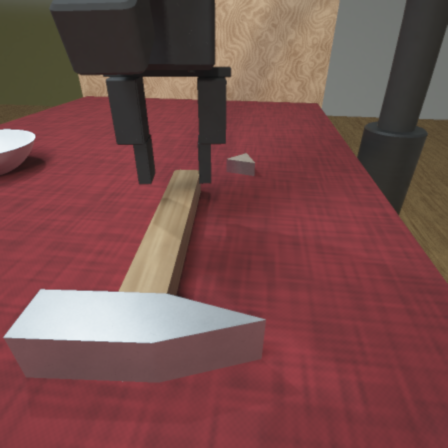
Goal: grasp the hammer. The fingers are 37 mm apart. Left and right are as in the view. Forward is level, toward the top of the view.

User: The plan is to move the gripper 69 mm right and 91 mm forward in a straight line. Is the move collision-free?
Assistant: Yes.
